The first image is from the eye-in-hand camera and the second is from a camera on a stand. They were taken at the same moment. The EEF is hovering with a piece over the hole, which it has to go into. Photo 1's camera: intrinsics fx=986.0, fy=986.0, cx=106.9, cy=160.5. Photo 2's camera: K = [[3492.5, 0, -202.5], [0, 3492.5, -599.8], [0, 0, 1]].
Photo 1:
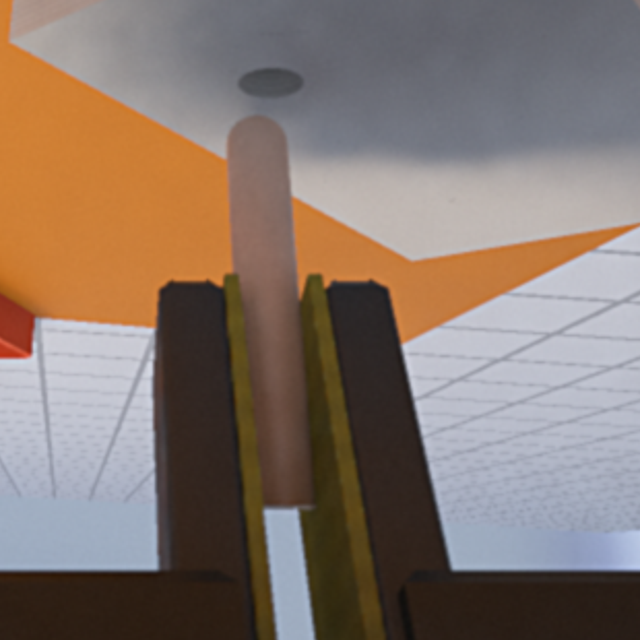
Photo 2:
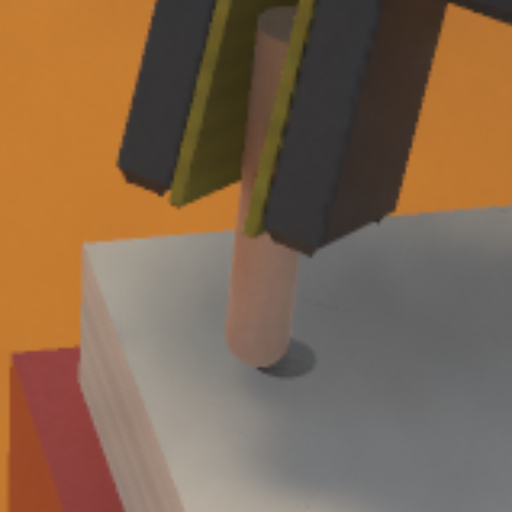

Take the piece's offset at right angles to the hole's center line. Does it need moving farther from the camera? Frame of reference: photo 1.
No.
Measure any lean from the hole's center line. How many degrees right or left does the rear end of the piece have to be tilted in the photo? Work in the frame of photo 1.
3.2° left.
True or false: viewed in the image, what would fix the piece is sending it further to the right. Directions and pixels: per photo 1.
True
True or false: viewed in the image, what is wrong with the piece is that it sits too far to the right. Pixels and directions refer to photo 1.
False
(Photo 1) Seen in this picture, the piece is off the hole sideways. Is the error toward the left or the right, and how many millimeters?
Toward the left, 1 mm
